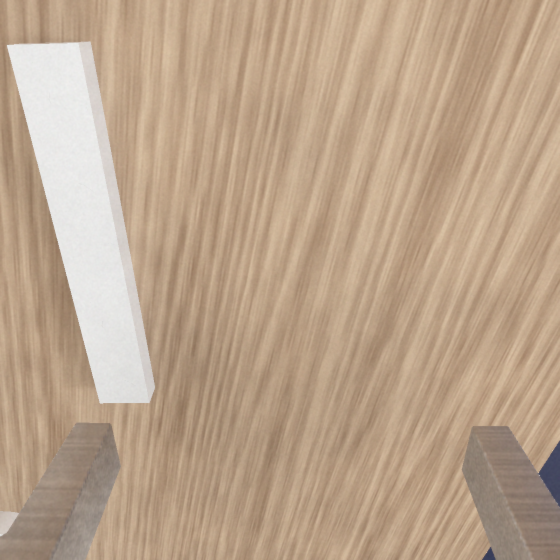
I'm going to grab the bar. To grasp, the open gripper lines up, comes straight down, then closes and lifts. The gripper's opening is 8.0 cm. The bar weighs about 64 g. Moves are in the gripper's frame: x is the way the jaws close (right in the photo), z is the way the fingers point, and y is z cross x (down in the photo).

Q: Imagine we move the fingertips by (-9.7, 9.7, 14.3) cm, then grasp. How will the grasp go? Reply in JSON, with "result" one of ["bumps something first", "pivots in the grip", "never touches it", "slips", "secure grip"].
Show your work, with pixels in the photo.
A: Open fingertips: (56, 377) and (192, 377)
Their height above the table: 0.3 cm
Way in: clear.
The fingers overlap it by 1.0 cm from their tips.
Width at the pads: 2.8 cm
Once gripped, the pads press on it head-on.
Weight: about 64 g
Center of mass: (95, 250), 8.3 cm horizontally from the middle of where it's gripped
The pads can hold that.
Answer: {"result": "secure grip"}

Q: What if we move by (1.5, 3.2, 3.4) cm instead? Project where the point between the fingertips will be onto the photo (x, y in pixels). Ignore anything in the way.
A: (336, 437)

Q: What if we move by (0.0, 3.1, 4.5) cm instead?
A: (290, 411)

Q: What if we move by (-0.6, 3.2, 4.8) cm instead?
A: (271, 408)

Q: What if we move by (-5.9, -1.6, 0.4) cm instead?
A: (27, 378)

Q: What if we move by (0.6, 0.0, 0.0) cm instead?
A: (315, 446)

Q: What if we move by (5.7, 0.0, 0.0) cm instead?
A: (542, 449)

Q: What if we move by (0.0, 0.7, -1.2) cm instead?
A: (289, 513)
